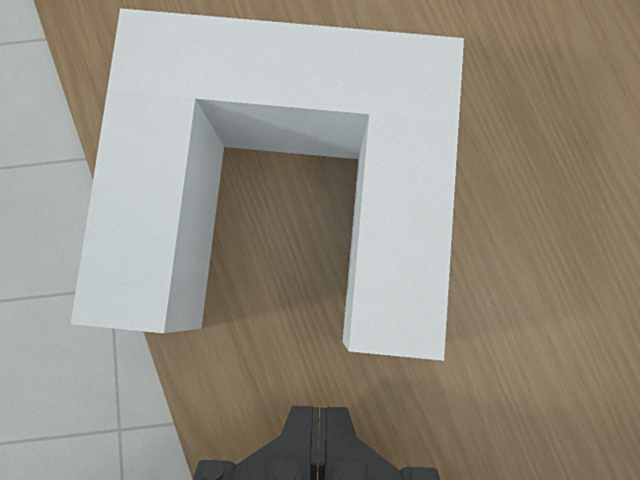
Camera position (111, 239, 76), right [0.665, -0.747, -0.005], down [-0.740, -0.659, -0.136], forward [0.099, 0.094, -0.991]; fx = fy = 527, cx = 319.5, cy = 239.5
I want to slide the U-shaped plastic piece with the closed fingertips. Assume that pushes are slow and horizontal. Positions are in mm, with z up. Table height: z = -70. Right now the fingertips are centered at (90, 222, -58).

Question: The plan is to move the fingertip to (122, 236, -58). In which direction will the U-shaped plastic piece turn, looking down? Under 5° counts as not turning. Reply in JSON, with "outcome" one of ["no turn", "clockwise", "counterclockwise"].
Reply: {"outcome": "counterclockwise"}

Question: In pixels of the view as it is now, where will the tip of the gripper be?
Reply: (361, 287)

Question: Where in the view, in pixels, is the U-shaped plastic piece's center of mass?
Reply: (282, 172)

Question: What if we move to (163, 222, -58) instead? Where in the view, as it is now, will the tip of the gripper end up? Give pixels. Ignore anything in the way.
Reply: (504, 206)

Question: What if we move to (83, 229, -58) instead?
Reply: (275, 424)
